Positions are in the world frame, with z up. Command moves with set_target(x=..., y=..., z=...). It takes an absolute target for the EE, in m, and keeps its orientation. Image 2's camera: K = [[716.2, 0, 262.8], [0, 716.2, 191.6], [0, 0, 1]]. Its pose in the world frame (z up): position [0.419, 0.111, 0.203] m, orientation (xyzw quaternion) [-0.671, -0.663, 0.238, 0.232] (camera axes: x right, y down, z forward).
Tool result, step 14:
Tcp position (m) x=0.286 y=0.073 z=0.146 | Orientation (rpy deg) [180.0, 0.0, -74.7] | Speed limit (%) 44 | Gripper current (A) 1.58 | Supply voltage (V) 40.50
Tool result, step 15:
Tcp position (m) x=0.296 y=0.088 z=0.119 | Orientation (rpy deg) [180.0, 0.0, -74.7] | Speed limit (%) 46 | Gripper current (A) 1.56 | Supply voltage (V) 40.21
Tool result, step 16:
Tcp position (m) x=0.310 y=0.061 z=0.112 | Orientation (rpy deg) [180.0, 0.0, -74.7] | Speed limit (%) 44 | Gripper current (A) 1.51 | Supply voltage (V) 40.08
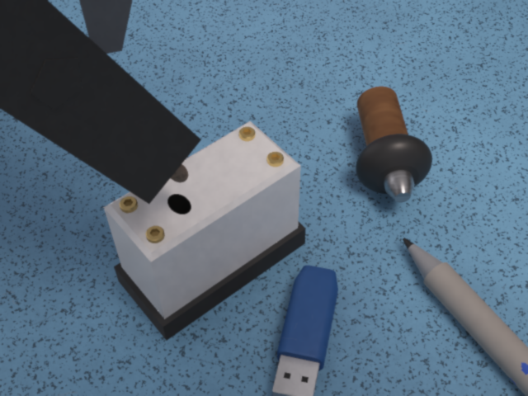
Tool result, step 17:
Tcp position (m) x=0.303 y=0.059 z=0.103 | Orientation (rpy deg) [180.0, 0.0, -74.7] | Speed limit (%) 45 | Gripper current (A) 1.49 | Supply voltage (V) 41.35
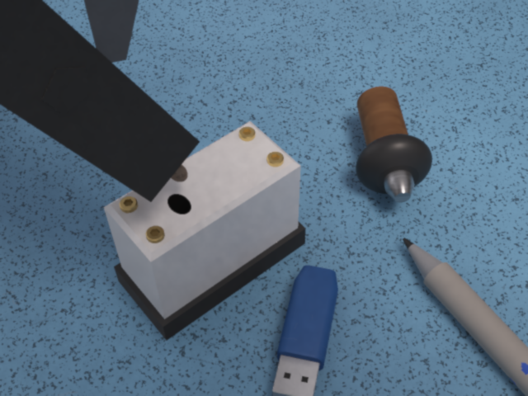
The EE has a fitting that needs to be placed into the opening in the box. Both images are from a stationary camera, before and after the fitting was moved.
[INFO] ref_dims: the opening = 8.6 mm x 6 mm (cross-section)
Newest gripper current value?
1.49 A
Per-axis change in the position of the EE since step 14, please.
x=0.017 y=-0.014 z=-0.043
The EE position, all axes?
x=0.303 y=0.059 z=0.103
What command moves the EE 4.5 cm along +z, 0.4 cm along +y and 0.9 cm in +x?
set_target(x=0.312, y=0.063, z=0.148)
